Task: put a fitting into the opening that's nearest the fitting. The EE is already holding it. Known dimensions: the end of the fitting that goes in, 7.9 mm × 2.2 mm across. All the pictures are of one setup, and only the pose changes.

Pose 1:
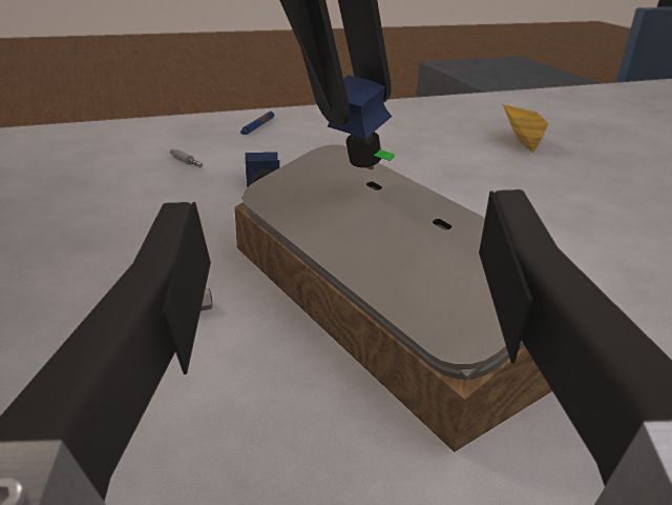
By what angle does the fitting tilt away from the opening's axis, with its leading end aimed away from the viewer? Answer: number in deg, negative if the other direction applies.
3
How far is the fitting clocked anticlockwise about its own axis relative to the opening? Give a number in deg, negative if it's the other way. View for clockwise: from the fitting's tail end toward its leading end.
14
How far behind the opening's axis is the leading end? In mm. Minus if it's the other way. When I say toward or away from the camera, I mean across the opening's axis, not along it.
1.2
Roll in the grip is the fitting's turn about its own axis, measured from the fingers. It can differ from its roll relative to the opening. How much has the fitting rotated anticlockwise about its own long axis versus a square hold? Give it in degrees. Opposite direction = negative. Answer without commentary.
14

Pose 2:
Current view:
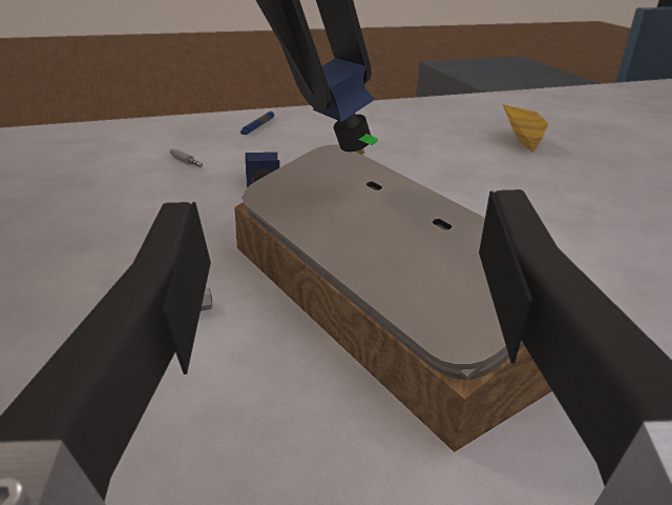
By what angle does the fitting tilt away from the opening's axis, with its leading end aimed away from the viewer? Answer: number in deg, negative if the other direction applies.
1
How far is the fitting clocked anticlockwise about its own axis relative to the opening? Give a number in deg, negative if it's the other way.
0
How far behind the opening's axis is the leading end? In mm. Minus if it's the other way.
2.2
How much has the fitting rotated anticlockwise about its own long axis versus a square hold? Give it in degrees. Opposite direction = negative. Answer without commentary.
0

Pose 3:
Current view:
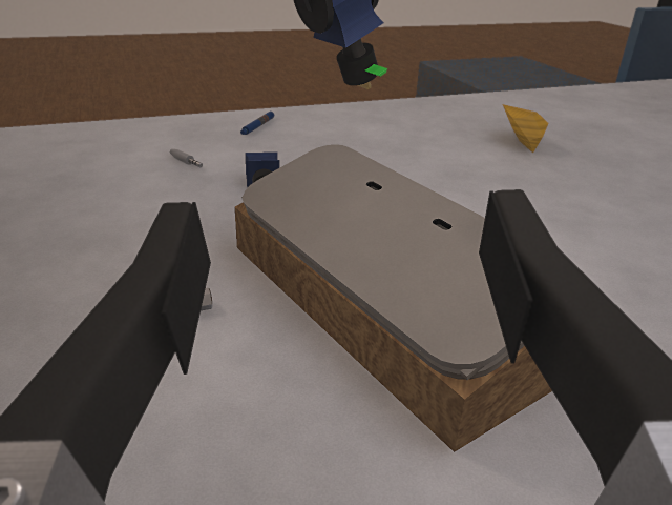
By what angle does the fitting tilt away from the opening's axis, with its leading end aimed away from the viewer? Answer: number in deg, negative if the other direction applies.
3
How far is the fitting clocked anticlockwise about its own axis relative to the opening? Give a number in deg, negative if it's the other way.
0
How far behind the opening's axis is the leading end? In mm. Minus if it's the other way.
-5.5

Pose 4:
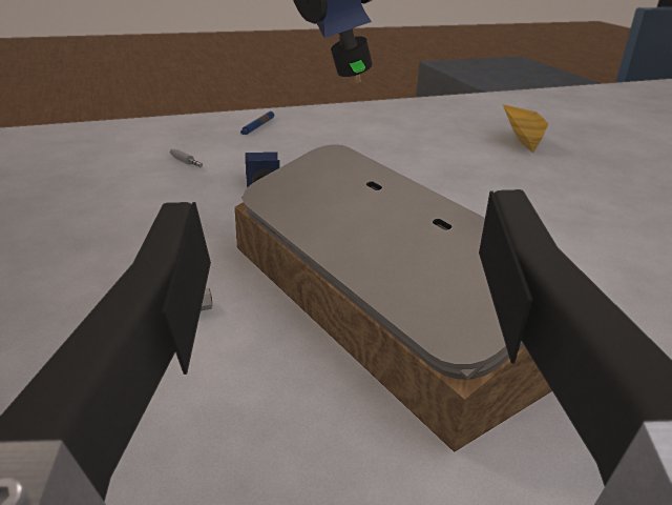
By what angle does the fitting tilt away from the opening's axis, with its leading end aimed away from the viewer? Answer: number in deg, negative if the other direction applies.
-1
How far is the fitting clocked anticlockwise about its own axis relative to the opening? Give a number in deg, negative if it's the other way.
-25
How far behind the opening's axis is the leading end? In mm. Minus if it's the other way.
0.2

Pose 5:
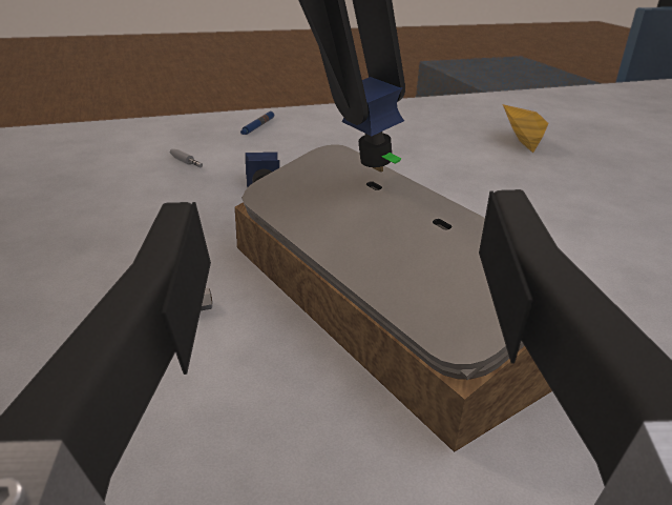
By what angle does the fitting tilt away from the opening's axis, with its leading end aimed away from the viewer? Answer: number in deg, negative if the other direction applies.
-2
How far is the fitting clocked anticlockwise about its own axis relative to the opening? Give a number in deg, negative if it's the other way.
0
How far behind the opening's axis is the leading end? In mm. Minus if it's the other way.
4.3
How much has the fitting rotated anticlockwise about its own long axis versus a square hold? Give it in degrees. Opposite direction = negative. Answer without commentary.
0

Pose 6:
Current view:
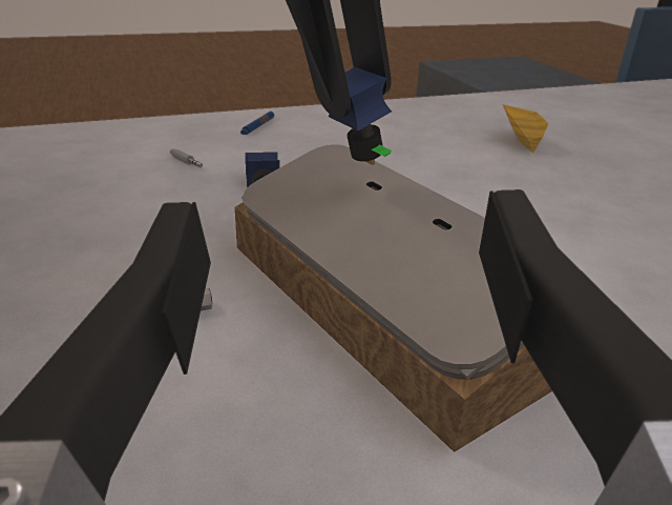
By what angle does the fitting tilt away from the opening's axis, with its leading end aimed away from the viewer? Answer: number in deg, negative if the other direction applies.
0
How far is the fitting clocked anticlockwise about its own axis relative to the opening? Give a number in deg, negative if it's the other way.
0
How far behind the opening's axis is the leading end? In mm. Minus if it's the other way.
0.0
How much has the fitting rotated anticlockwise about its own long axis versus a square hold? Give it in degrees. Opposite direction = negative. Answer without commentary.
0

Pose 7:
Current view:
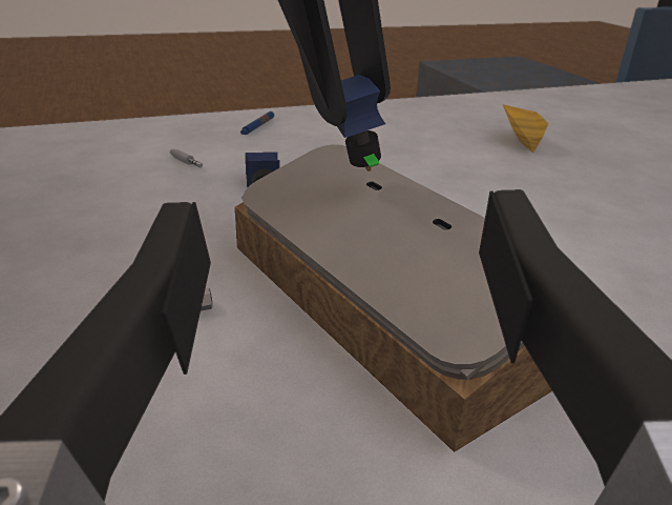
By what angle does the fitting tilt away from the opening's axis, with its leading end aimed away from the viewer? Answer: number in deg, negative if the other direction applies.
0
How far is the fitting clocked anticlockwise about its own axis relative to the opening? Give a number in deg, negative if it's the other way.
-20
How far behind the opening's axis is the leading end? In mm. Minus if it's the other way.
0.8
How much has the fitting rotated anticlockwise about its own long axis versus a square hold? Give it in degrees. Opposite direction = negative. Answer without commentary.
-20

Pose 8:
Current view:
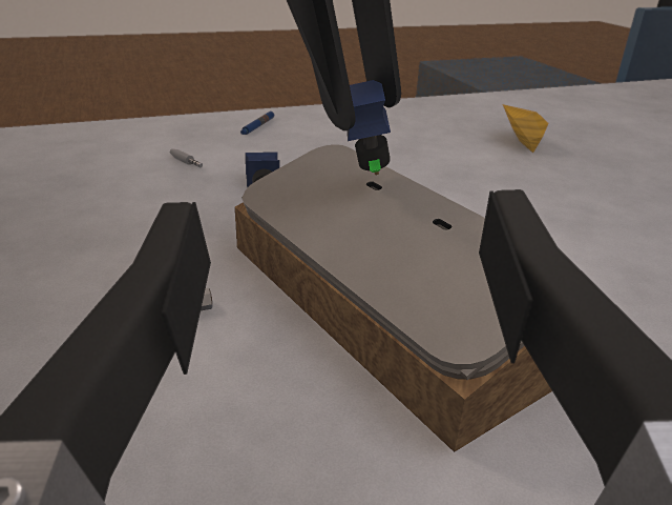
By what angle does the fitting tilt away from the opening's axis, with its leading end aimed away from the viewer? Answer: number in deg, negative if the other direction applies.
0
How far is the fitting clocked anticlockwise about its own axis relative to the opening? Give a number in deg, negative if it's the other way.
-34
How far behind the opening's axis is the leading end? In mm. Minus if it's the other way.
3.0
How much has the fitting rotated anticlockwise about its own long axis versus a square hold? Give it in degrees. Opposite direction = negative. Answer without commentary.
-31
